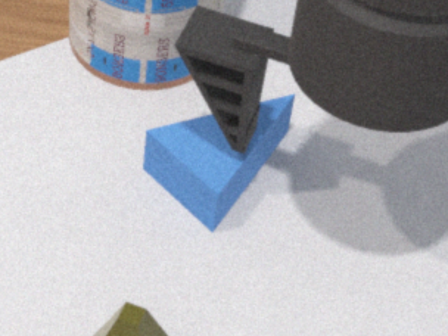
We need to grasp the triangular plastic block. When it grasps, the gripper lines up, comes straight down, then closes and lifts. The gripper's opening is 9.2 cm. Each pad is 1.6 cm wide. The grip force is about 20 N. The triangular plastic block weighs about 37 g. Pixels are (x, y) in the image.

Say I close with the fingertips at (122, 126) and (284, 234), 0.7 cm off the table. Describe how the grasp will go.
It's held firmly, and lifts cleanly.
